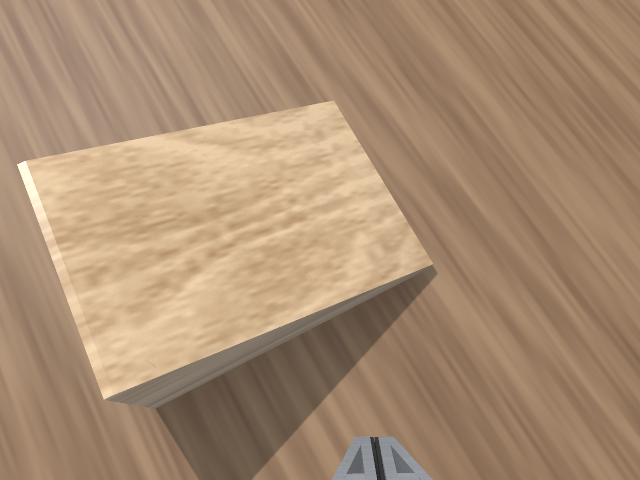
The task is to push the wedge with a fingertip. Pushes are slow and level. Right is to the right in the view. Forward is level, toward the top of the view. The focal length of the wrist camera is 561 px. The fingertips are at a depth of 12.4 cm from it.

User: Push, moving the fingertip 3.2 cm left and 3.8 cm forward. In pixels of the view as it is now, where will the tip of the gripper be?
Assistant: (239, 289)

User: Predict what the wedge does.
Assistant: It slides along with almost no turn.
